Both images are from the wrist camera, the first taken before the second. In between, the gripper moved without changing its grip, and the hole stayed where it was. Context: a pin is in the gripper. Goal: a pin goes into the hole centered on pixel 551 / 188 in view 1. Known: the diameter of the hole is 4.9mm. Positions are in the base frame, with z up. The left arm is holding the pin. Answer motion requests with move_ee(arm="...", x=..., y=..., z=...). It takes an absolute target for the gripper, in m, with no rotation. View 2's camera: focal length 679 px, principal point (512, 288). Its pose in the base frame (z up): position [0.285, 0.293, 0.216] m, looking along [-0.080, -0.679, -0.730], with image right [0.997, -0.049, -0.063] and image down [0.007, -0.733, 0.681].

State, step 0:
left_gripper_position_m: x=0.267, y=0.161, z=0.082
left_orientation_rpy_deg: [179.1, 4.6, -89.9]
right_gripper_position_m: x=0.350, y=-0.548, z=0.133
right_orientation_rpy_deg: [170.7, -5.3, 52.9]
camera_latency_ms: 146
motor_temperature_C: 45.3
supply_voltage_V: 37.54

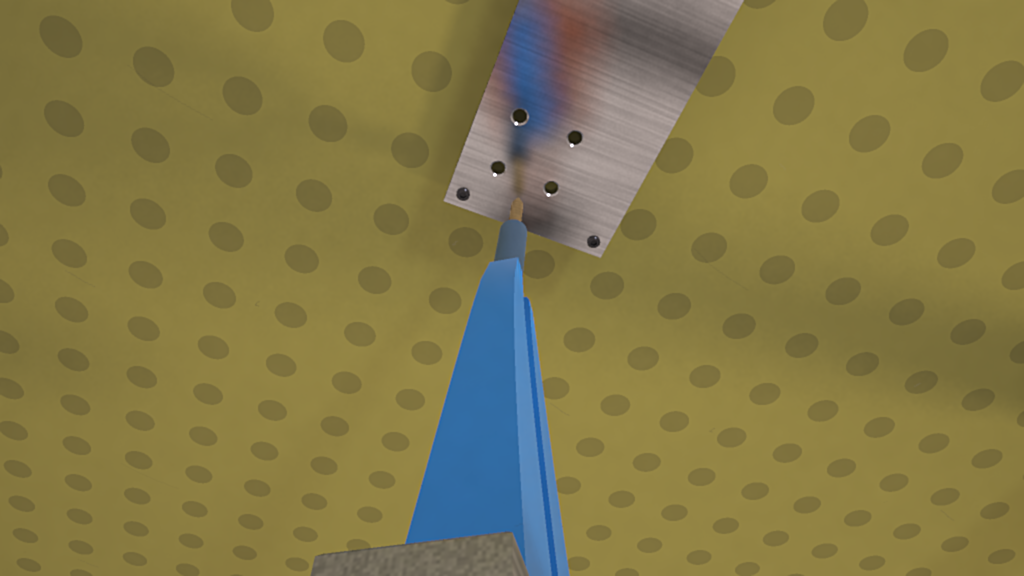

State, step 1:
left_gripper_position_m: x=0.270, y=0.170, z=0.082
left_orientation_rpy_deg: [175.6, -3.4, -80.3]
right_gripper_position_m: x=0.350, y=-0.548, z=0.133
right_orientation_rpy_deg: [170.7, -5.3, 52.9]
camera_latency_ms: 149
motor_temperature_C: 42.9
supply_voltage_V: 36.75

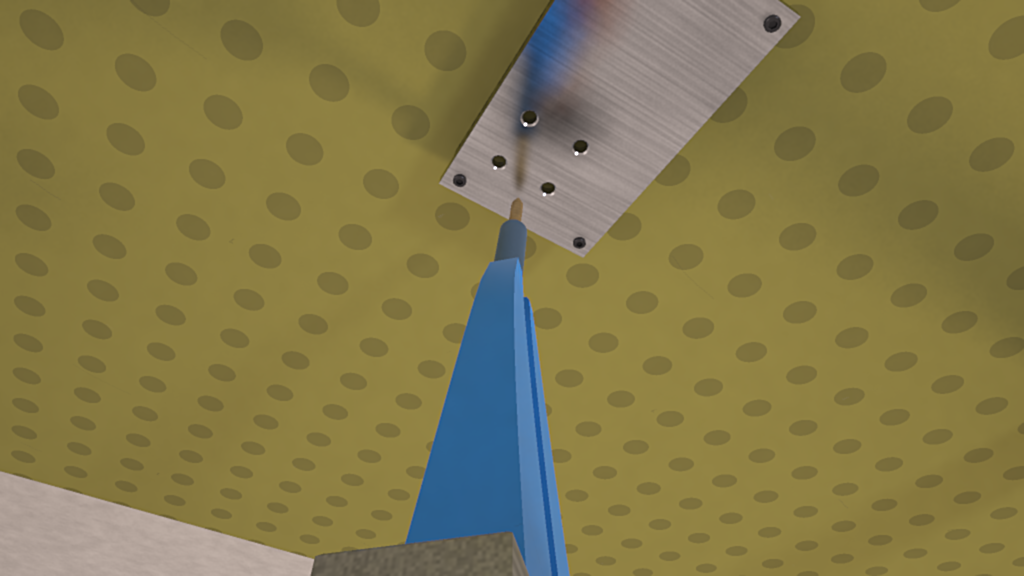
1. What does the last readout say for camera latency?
149 ms
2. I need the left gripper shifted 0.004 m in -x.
move_ee(arm="left", x=0.266, y=0.170, z=0.082)
